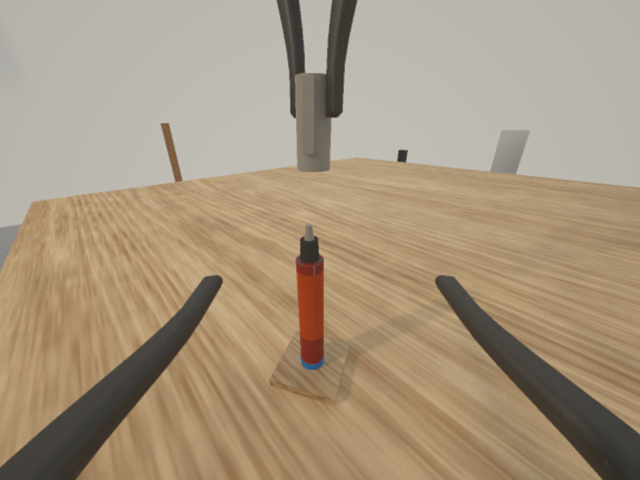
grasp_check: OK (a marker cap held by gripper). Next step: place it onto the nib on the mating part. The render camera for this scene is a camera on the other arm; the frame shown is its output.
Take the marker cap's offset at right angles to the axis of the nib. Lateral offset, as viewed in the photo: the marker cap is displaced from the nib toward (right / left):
Right
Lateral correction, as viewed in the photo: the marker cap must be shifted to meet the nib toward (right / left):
Left
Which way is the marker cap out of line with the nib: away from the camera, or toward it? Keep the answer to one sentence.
It is out of line away from the camera.
